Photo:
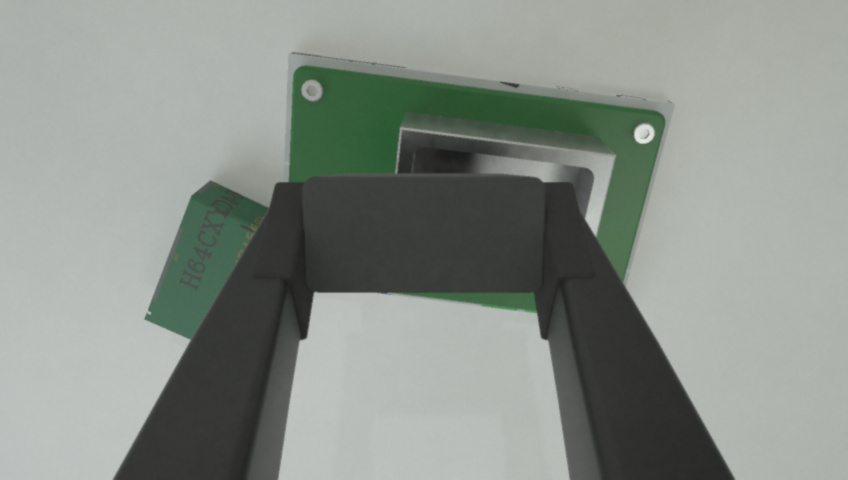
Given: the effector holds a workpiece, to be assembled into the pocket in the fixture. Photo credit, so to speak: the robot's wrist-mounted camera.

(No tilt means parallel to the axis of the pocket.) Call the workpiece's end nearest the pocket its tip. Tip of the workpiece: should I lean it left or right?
Right.

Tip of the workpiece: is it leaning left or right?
Left.

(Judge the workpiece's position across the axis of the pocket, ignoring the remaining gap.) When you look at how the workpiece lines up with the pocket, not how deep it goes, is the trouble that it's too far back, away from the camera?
Yes

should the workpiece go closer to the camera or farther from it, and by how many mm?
closer to the camera, 2.0 mm

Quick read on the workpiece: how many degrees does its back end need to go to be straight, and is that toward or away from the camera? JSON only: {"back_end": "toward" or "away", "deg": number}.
{"back_end": "away", "deg": 15.2}

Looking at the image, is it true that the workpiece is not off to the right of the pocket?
Yes

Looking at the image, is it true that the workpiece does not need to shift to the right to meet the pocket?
No

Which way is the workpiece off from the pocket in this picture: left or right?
left

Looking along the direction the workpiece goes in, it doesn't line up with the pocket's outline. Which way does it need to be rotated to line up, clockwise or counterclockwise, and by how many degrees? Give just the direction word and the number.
clockwise 7.2

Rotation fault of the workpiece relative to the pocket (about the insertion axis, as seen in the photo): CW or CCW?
CCW
